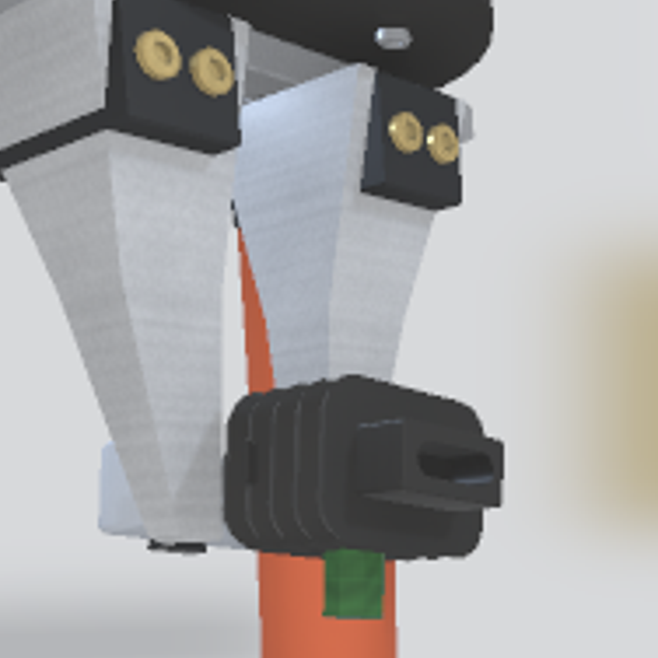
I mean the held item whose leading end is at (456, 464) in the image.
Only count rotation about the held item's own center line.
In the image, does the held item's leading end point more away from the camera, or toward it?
toward
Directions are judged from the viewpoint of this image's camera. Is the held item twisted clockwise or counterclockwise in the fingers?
clockwise
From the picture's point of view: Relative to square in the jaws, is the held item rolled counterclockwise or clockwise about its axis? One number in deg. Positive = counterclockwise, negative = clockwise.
-8
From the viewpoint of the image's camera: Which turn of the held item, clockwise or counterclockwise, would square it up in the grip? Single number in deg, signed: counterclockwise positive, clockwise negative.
+8
